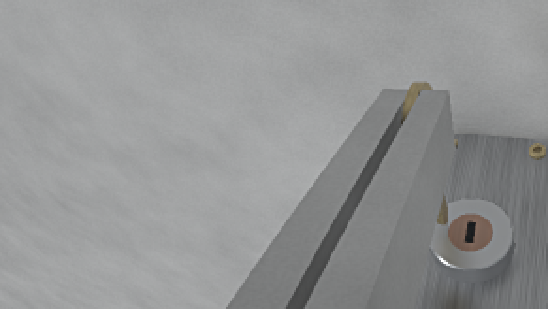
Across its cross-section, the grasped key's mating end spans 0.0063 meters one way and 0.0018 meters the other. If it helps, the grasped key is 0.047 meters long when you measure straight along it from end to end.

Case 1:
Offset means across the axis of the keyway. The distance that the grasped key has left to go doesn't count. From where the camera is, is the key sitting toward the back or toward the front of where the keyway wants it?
back
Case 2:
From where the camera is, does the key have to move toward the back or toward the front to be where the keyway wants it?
front
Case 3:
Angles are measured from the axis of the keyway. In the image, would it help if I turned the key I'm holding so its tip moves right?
No
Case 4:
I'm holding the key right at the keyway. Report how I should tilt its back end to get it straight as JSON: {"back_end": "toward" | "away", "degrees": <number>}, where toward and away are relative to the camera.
{"back_end": "toward", "degrees": 5}
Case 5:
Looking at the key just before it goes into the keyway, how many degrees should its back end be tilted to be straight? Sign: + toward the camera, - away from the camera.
+5°
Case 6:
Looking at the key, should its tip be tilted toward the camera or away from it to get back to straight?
away
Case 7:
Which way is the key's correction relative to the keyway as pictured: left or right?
Right
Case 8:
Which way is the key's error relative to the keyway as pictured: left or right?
Left
